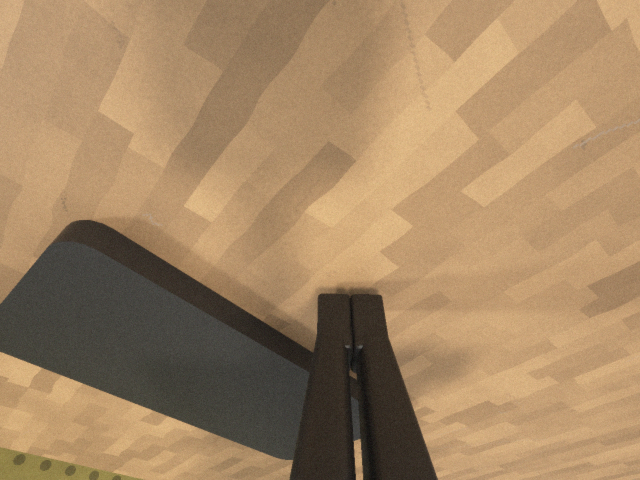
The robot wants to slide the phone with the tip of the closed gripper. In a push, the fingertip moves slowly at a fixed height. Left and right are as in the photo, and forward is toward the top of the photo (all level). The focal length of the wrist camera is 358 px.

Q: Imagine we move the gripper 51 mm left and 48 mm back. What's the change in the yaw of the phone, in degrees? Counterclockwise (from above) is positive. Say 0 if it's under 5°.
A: 0
